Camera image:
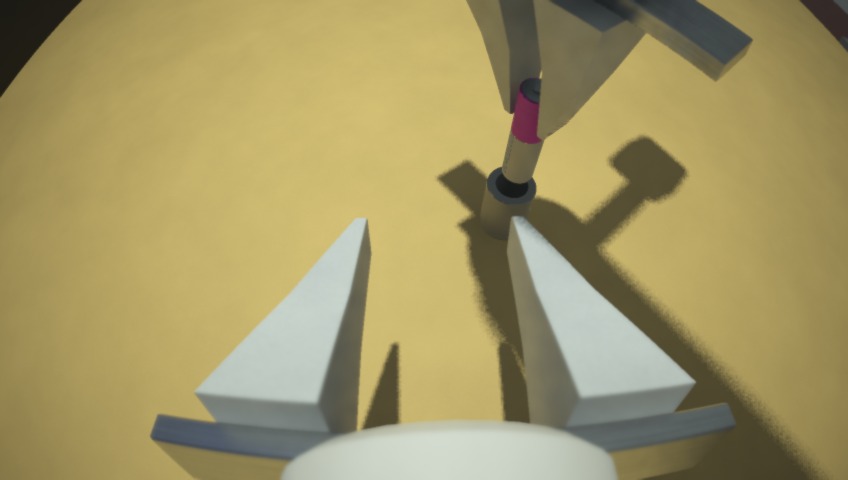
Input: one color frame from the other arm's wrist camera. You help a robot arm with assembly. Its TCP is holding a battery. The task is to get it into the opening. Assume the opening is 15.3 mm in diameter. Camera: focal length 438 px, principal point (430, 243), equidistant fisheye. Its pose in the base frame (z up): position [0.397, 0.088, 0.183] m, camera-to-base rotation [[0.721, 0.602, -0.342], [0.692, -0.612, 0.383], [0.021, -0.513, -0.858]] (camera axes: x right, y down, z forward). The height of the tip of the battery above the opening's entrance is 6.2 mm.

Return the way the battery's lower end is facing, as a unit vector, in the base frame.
[-0.04, 0.07, -1.00]

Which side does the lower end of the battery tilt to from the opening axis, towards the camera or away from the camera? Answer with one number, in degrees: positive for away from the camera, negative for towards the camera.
5

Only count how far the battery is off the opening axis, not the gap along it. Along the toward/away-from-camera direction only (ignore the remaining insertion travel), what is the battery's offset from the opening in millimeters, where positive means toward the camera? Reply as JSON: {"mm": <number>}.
{"mm": -3.5}

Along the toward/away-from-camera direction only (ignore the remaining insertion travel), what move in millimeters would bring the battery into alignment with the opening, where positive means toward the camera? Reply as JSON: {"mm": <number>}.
{"mm": 3.5}

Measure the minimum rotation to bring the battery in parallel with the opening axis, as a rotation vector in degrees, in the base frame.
[-4, -2, 0]

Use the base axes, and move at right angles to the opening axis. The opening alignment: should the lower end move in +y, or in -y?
-y
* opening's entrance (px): (512, 184)
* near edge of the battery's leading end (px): (514, 183)
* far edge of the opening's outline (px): (515, 172)
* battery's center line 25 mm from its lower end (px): (527, 134)
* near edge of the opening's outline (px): (508, 197)
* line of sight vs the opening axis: 40°
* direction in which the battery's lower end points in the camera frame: [0.00, 0.44, 0.90]
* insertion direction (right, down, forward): [-0.02, 0.51, 0.86]
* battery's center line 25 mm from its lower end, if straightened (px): (528, 131)
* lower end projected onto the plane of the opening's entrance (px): (515, 179)
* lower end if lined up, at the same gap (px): (514, 175)
